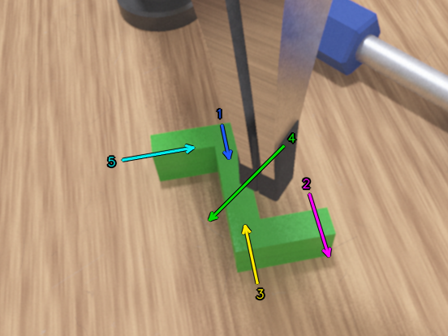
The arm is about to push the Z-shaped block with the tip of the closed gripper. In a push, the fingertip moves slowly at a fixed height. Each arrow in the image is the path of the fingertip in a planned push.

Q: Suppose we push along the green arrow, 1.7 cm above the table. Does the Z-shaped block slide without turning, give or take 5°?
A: No
